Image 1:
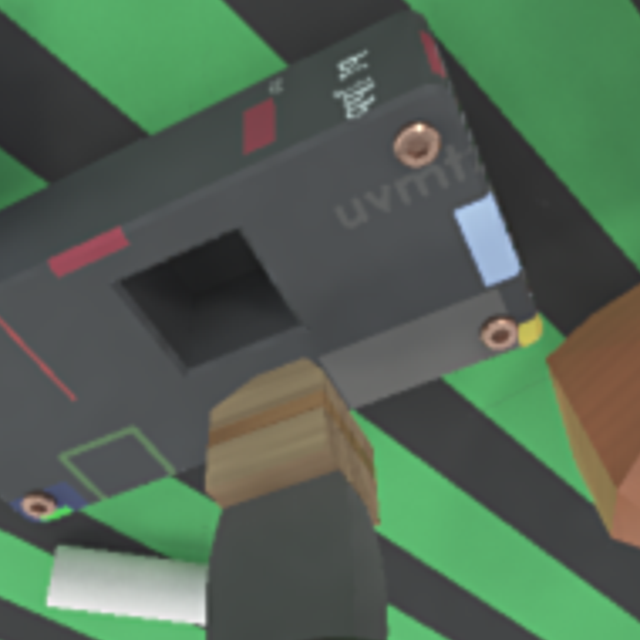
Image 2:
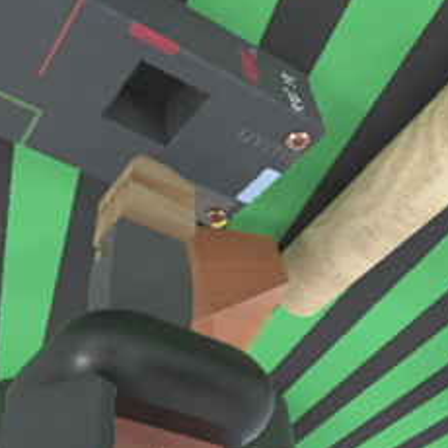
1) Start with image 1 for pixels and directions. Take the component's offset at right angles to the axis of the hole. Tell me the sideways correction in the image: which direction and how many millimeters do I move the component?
Left, 10.6 mm
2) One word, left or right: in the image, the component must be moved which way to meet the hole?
left
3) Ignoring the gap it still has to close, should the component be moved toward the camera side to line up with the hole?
Yes
